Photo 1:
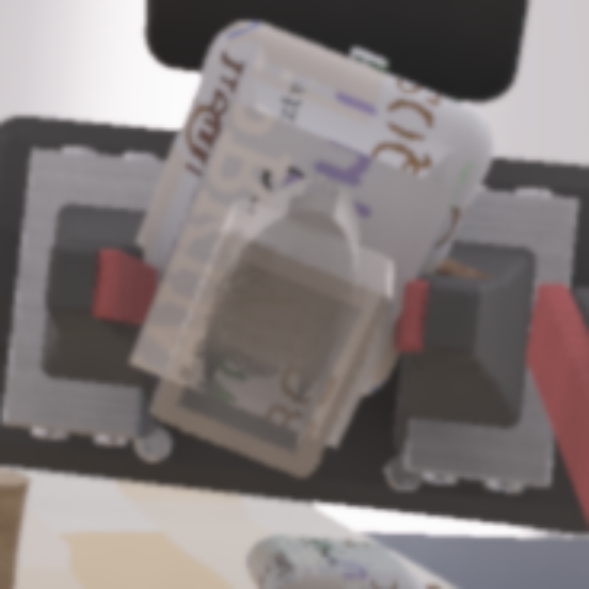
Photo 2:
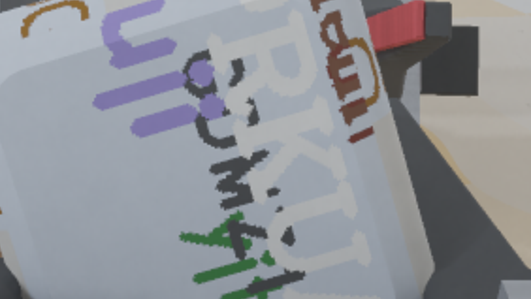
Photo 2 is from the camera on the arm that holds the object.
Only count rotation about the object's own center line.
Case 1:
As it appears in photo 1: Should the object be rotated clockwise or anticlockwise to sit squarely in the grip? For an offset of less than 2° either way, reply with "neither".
Anticlockwise
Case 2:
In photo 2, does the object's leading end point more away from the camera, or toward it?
Away
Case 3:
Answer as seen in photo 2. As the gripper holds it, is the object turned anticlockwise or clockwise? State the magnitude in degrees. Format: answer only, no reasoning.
Anticlockwise, 18°
